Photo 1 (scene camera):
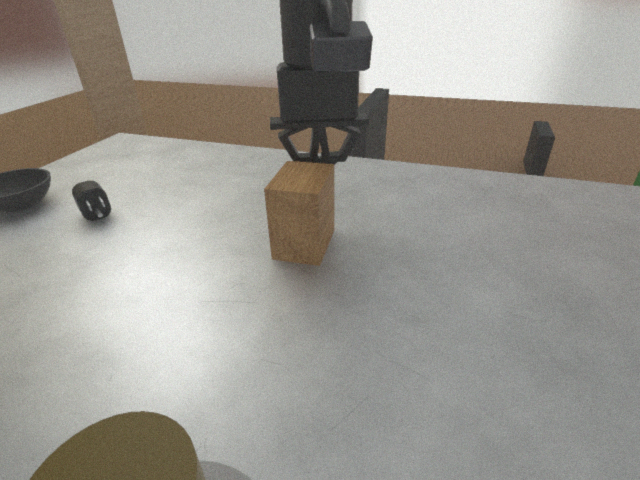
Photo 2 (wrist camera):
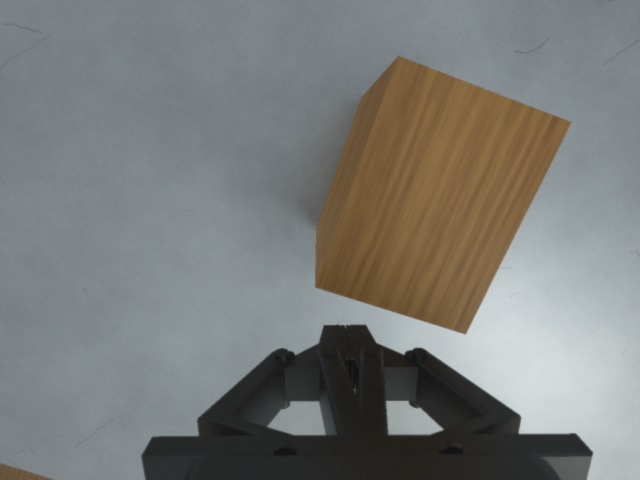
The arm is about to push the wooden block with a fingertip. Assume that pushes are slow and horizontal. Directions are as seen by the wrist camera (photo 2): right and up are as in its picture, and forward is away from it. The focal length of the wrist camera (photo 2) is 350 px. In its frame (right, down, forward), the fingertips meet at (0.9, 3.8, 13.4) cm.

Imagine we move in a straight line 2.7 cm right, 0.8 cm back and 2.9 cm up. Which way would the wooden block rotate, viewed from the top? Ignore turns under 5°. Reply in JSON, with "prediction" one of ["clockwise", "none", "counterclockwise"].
{"prediction": "counterclockwise"}
